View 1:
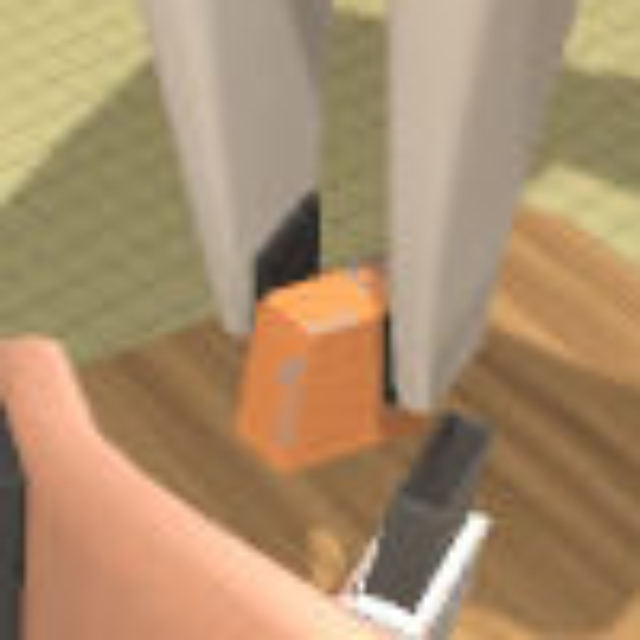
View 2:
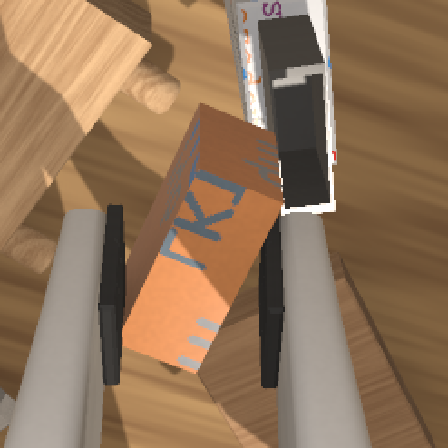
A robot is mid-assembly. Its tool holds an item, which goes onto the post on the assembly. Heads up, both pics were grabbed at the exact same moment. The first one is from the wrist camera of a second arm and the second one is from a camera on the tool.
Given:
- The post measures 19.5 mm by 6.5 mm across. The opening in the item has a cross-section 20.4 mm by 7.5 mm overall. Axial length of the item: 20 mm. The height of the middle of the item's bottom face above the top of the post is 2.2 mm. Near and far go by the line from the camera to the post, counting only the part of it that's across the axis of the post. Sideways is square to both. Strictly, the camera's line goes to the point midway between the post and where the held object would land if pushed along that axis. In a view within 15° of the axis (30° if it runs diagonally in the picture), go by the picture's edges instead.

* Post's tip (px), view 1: (445, 462)
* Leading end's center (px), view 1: (333, 430)
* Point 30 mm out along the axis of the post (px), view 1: (505, 265)
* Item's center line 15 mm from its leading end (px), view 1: (356, 327)
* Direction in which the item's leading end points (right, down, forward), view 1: [-0.02, 0.78, 0.62]
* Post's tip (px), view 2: (302, 143)
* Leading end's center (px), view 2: (198, 198)
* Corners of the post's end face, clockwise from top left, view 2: (268, 70), (325, 63), (334, 211), (281, 217)
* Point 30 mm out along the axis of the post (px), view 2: (337, 278)
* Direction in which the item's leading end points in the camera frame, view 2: [0.03, -0.46, 0.89]
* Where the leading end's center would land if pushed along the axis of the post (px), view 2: (197, 189)
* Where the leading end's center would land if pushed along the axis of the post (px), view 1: (329, 443)

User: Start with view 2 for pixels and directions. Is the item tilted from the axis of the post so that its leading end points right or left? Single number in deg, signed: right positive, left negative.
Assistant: 2.0

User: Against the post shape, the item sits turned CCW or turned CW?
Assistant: CW

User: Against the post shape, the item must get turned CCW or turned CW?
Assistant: CCW

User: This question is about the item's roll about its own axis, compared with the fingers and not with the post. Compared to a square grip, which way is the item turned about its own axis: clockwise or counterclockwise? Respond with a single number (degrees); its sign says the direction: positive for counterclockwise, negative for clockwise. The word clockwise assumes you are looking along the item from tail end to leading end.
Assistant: -22.7

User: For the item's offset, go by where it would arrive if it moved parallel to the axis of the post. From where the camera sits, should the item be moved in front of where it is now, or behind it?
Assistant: in front

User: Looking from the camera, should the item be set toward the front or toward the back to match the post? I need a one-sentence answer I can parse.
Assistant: It should be set toward the front.

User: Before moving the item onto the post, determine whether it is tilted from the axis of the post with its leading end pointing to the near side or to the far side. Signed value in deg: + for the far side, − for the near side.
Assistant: 4.8

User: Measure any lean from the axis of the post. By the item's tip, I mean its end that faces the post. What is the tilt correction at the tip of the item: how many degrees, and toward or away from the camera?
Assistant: 4.8° toward the camera

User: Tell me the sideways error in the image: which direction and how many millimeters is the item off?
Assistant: Left, 13 mm

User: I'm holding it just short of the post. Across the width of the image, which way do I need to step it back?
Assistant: To the right.
